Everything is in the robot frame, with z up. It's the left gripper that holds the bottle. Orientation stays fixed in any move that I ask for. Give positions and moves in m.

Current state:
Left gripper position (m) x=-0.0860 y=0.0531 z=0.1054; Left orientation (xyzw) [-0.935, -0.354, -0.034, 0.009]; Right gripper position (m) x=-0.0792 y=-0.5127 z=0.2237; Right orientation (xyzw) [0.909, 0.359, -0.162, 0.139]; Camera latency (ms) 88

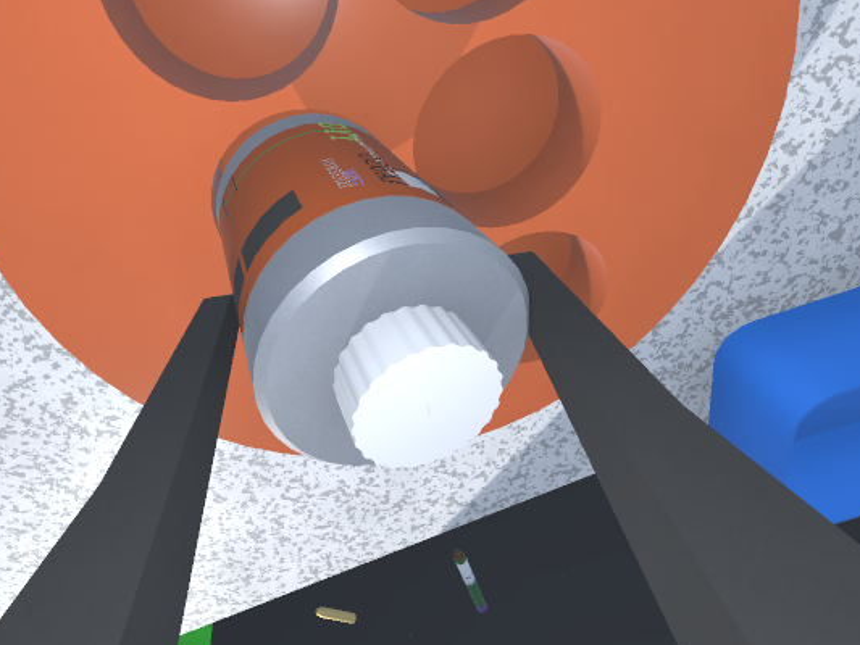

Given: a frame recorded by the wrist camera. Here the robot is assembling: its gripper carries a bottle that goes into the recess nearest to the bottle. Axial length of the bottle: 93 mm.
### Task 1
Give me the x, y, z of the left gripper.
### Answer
x=-0.0860 y=0.0531 z=0.1054
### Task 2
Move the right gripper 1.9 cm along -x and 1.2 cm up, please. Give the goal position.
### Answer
x=-0.0982 y=-0.5127 z=0.2357
